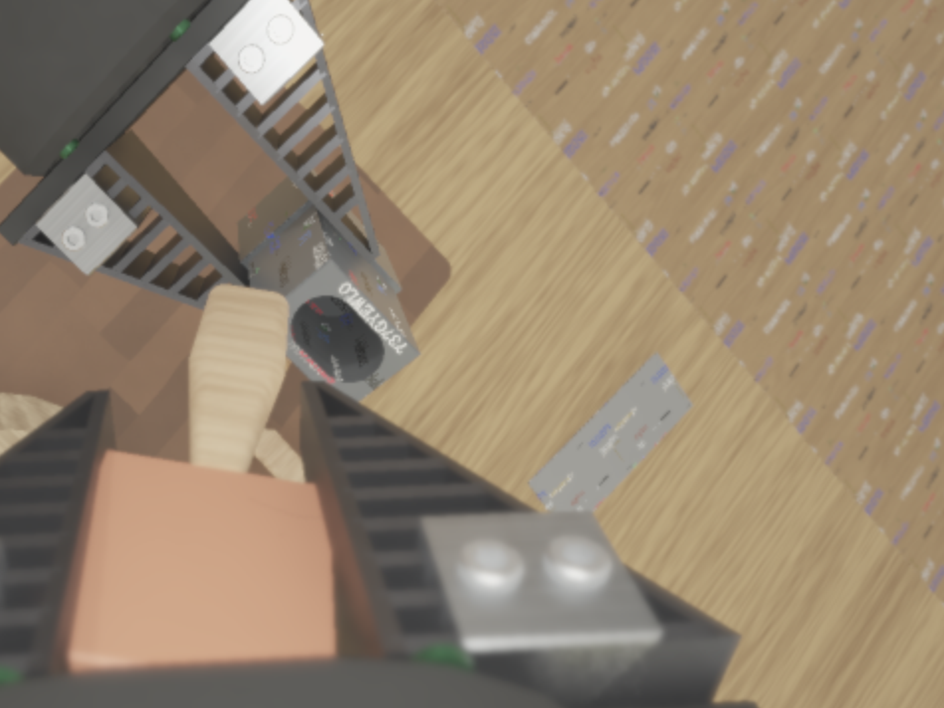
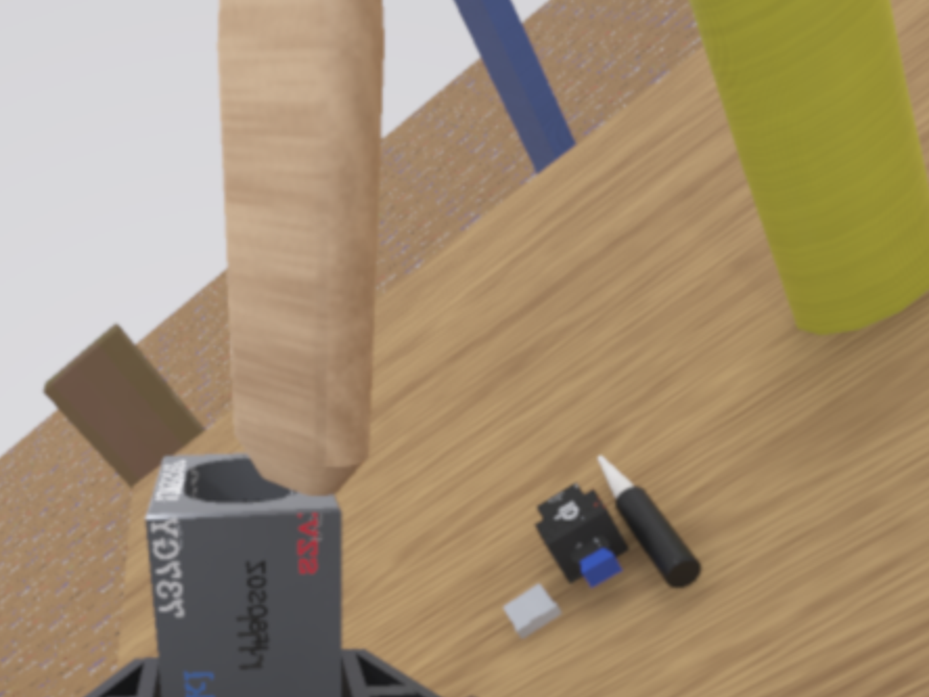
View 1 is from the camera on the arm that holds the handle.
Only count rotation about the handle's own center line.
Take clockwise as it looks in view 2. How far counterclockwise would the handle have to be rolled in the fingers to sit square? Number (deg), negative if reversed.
10
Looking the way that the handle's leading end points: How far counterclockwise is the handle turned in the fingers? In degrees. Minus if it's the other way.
-10
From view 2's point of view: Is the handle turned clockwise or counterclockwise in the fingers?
Clockwise
